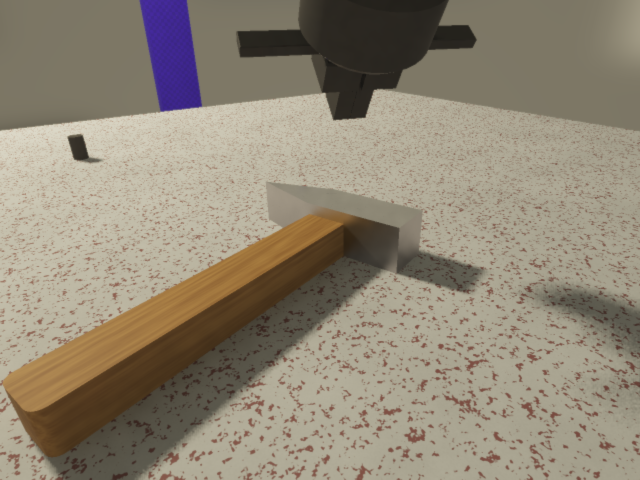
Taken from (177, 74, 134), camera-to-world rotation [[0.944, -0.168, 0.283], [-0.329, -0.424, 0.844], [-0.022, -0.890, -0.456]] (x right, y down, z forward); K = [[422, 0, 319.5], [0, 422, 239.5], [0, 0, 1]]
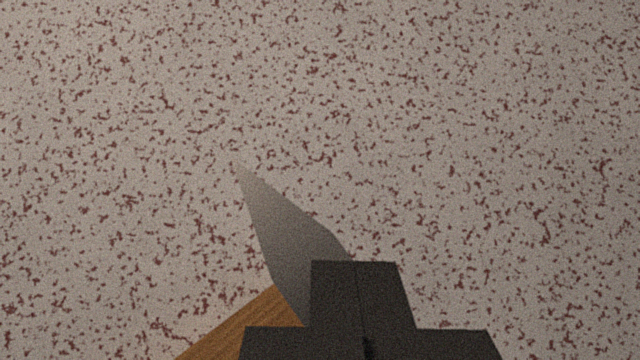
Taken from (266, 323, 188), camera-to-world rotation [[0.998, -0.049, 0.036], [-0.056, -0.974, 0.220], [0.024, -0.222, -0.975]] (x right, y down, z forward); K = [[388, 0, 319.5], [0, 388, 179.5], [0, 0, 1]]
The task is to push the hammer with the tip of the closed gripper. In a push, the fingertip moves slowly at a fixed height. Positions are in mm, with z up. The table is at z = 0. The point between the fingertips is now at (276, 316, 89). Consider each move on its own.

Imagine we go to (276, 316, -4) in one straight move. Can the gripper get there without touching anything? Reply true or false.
false

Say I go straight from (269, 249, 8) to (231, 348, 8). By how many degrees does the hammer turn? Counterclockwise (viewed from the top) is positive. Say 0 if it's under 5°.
-56

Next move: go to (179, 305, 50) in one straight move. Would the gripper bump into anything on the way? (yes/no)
no

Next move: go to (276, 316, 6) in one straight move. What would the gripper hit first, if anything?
The hammer
